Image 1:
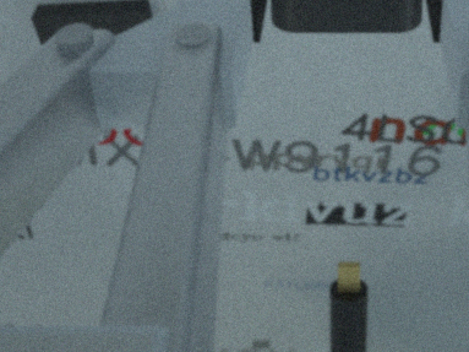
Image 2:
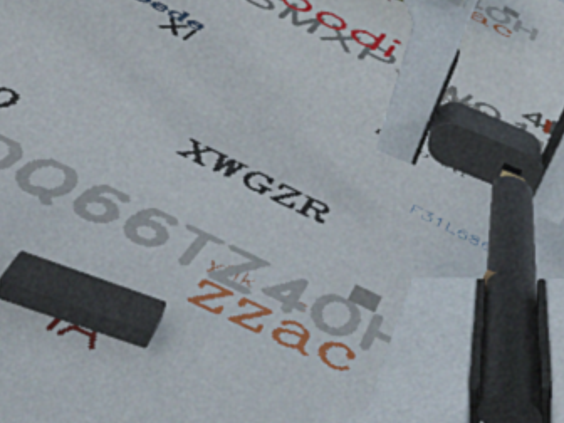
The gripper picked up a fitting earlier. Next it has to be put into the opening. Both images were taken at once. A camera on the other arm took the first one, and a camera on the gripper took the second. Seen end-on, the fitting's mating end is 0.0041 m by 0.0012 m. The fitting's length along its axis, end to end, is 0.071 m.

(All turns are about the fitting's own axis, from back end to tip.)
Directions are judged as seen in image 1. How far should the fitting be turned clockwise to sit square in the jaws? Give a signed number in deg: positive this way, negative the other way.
+23.0
